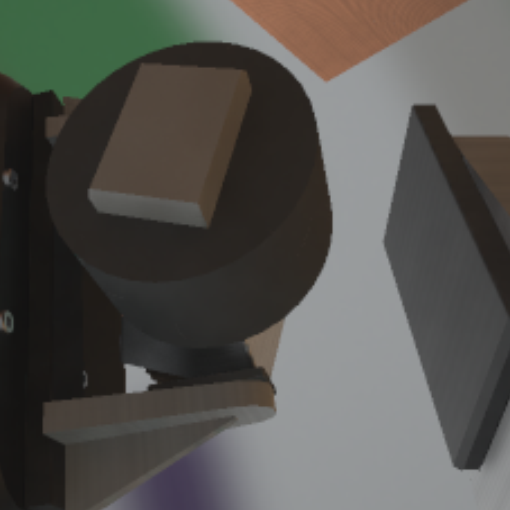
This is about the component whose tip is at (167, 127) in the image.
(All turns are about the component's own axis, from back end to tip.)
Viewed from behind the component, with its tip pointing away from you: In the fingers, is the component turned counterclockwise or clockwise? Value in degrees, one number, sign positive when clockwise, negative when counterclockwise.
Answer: -22
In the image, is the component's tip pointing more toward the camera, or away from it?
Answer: Toward
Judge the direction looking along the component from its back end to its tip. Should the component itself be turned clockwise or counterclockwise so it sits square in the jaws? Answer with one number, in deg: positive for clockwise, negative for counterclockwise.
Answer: 22
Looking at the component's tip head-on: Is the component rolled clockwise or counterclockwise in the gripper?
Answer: Clockwise
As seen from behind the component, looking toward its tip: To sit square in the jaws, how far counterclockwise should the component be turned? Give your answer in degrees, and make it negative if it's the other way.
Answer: -22
